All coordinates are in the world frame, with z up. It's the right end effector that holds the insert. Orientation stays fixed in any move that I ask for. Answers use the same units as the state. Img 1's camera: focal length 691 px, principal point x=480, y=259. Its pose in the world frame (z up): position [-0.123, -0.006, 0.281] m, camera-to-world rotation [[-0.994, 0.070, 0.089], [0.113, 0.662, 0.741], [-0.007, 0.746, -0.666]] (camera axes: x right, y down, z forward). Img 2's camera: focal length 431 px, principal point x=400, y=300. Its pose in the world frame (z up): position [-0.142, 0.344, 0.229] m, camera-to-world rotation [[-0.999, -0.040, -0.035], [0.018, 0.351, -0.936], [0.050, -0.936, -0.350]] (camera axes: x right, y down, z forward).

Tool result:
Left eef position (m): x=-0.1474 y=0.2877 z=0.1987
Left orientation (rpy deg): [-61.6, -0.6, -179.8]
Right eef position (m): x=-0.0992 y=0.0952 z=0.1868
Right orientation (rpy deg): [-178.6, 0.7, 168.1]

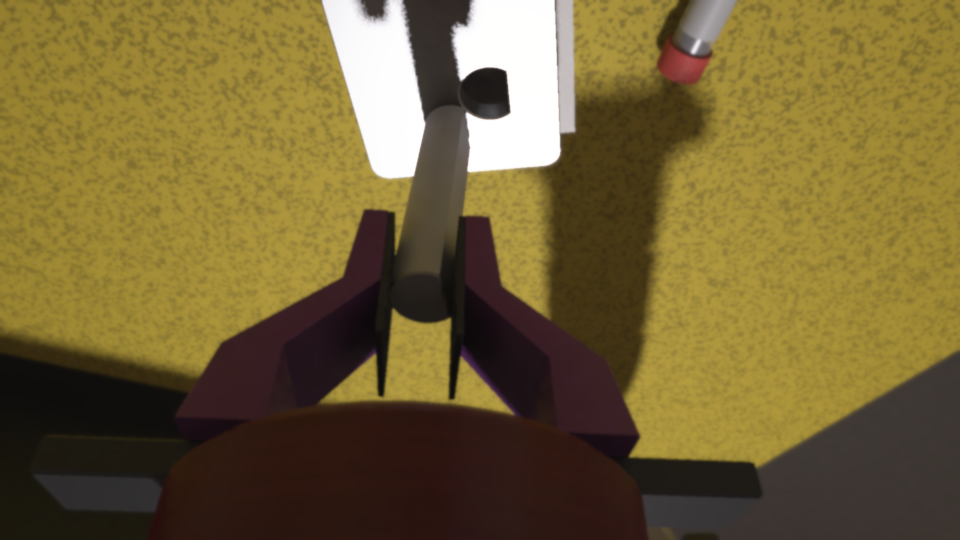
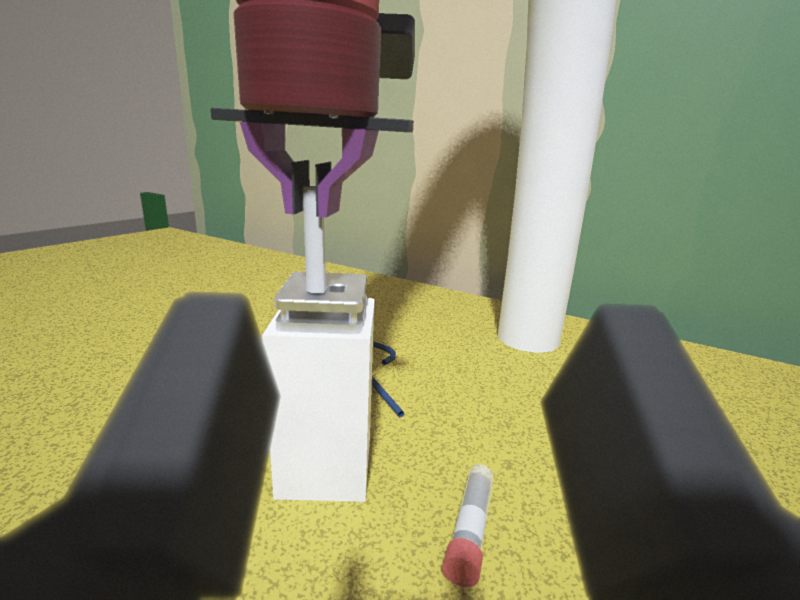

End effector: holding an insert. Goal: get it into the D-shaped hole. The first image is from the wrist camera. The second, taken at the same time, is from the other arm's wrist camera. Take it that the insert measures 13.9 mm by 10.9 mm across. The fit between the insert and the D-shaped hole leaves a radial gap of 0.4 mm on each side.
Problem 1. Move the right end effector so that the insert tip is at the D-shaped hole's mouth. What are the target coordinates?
x=-0.1097 y=0.0866 z=0.1859
